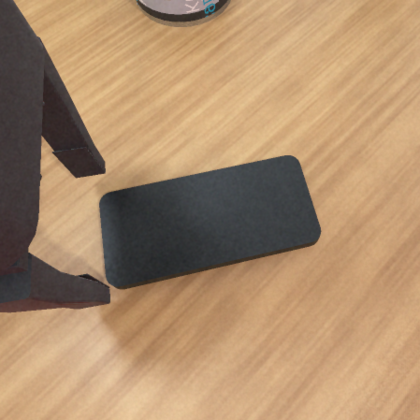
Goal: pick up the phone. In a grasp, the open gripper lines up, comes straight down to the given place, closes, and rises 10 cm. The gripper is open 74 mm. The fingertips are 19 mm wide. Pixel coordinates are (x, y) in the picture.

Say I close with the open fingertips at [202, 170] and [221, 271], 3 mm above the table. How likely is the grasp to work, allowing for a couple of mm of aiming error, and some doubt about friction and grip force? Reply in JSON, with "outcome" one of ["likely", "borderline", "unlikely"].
{"outcome": "likely"}
